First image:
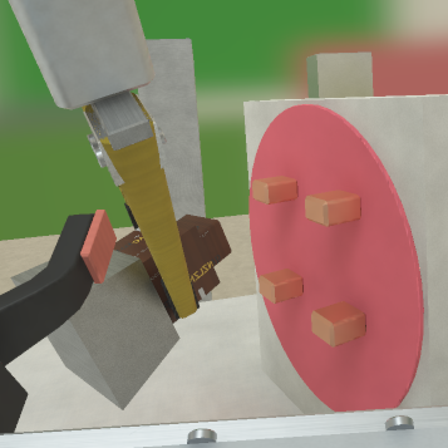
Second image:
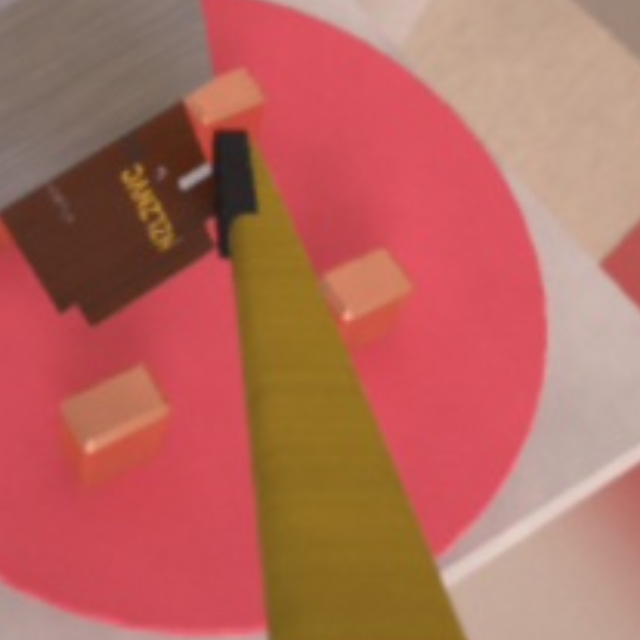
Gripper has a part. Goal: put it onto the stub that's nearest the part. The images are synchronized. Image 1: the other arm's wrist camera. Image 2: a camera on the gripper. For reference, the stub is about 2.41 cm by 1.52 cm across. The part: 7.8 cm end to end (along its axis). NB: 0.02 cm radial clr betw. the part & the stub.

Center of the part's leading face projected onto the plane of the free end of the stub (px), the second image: (115, 401)
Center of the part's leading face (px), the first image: (208, 232)
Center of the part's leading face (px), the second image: (134, 258)

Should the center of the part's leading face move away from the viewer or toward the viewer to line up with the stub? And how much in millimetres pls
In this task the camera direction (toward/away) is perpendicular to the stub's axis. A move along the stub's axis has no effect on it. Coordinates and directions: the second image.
Toward, 0.2 mm

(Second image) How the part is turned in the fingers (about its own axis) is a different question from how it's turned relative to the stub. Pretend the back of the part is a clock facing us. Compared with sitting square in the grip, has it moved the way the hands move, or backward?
It has moved backward, 26.2°.
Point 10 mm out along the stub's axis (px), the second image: (118, 382)

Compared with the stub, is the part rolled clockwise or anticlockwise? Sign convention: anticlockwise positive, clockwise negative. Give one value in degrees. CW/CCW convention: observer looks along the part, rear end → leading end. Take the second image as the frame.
-1.7
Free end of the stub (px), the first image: (314, 211)
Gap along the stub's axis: 63.2 mm

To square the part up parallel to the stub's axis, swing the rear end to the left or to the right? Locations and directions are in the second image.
Right
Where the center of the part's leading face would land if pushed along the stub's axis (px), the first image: (314, 211)
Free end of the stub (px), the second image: (116, 401)
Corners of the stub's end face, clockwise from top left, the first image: (304, 199), (322, 204), (323, 224), (305, 217)

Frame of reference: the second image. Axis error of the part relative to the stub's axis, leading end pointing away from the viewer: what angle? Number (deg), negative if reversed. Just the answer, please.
-7.4
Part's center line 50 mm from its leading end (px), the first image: (124, 295)

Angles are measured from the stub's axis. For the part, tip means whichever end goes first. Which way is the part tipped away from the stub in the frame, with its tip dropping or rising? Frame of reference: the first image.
rising

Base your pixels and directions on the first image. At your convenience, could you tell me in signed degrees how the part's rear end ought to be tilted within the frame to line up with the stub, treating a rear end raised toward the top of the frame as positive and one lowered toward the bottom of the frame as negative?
+23.5°
